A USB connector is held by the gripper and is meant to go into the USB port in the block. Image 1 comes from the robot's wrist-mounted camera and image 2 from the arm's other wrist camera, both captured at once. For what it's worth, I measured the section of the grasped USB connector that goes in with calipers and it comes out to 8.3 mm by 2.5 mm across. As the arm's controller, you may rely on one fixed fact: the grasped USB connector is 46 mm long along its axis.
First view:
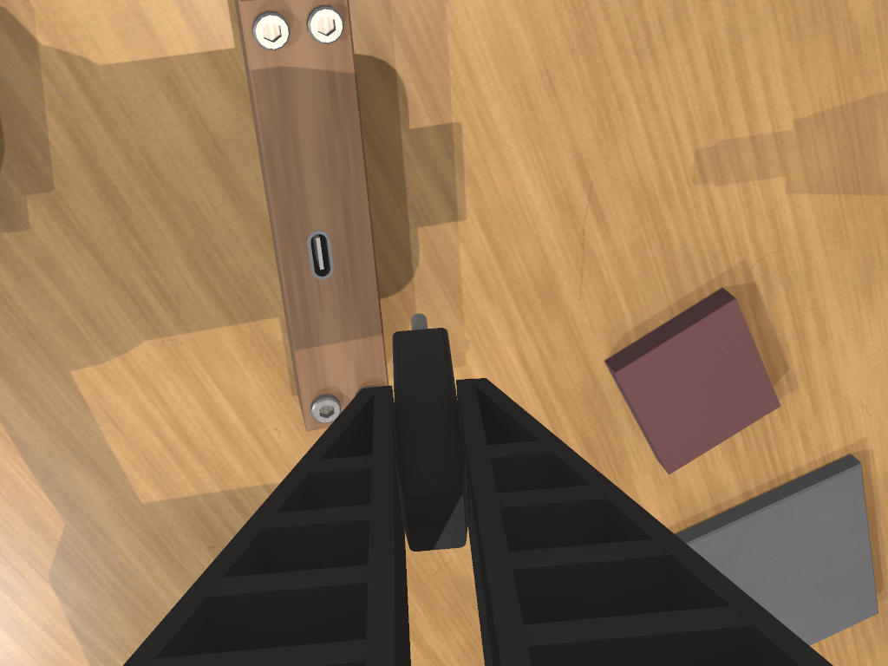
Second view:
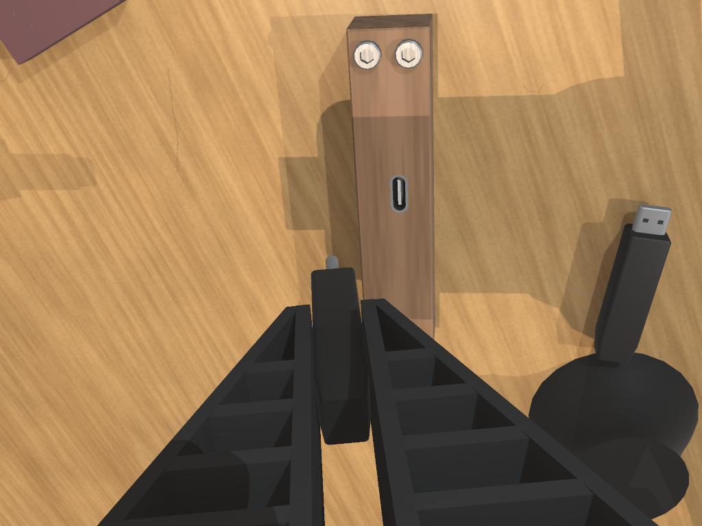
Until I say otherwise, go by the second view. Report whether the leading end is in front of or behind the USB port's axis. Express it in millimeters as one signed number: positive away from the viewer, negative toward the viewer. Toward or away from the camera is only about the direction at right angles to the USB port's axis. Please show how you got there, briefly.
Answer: The second view: leading end at (332, 272), USB port at (399, 193)
The first view: leading end at (420, 335), USB port at (320, 255)
Let g be the gap along the axis, d the offset away from the second view's camera, and s the offset to the right in the second view
s ≈ -9.8 mm
In the second view it looks 18.2 mm out along the axis: 0.41 g + 0.91 d + 0.06 s = 18.2
In the first view it looks 17.3 mm out along the axis: 0.41 g - 0.81 d - 0.43 s = 17.3
Solving: g = 38.5 mm, d = 3.3 mm
Answer: 3.3
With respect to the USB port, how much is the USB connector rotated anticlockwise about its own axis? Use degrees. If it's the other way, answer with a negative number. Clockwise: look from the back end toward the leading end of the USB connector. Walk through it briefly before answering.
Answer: Across its leading end, its midline runs from (326, 273) to (339, 272)
Matched to the USB port, that would run from (326, 273) to (339, 272)
So it's rolled about 0°
Answer: 0
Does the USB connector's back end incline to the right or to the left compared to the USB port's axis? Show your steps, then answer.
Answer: Leading end at (332, 272)
30 mm back along its center line: (340, 360)
If it were straight, that would be at (304, 360)
The difference has a component of 34.0 px to the right
At about 5.95 px/mm, that's 34.0 / 5.95 = 5.7 mm
Its back end leans asin(5.7 / 30) = 11° that way, so its leading end points to the left
Answer: right
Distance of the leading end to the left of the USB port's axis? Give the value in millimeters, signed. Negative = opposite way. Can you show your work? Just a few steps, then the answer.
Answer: Leading end at (332, 272), USB port at (399, 193)
Gap along the axis ≈ 38.7 mm
Pushed straight in, it lands at (357, 196)
Its miss has a component of 39.9 px to the left
Scale that way ≈ 4.07 px/mm
Offset = 39.9 / 4.07 = 9.8 mm
Answer: 9.8
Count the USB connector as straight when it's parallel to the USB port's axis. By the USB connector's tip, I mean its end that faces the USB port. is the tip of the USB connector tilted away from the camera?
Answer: yes
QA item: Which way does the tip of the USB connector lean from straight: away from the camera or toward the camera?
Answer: The tip leans 3° away from the camera.
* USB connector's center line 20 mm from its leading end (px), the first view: (425, 403)
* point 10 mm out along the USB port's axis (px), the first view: (328, 276)
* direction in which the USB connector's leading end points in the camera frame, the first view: [-0.06, -0.48, 0.88]
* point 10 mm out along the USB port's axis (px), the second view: (395, 211)
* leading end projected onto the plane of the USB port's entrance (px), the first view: (373, 244)
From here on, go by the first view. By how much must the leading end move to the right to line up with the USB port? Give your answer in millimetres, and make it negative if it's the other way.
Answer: -10.1
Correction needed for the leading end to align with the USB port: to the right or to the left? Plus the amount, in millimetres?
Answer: left, 10.1 mm
